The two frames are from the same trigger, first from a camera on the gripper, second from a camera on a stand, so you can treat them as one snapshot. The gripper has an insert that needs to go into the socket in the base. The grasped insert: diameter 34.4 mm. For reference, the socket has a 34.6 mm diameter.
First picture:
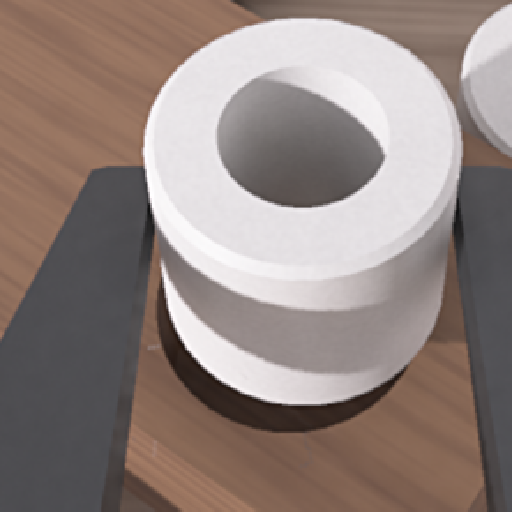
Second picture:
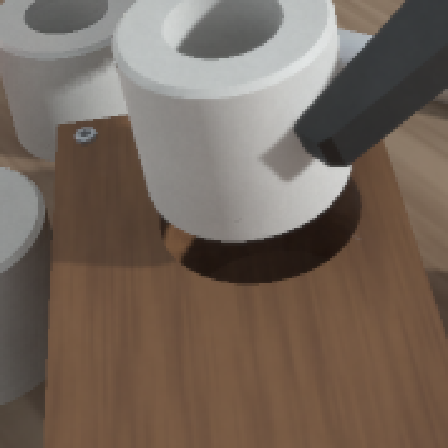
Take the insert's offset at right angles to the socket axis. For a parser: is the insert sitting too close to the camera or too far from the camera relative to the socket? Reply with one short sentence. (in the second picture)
It is too far from the camera.

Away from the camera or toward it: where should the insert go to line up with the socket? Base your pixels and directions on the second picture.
Toward it

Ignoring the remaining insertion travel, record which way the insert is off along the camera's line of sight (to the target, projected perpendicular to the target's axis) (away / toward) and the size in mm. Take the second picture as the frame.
Away, 2 mm

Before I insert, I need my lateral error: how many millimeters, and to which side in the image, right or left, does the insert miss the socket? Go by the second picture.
1 mm, left

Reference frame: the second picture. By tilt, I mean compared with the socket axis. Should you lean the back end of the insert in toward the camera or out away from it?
away

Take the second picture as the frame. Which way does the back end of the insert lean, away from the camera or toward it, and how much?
Toward the camera, 2 degrees.

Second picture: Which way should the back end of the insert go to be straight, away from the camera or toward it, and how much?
Away from the camera, 2 degrees.

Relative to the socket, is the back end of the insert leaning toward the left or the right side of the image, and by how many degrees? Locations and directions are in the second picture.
Toward the left side, 2 degrees
